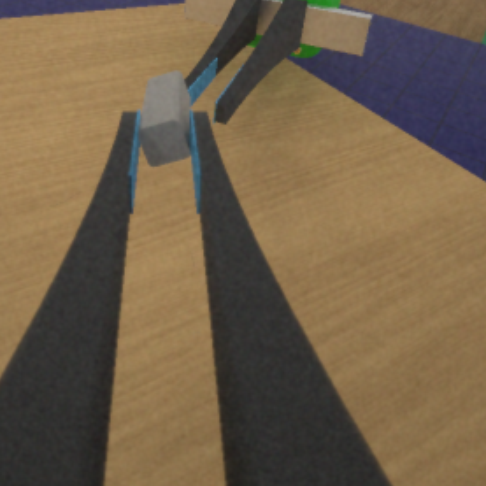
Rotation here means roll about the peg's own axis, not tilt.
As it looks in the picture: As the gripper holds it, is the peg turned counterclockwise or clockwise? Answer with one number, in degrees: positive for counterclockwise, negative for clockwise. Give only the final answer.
19
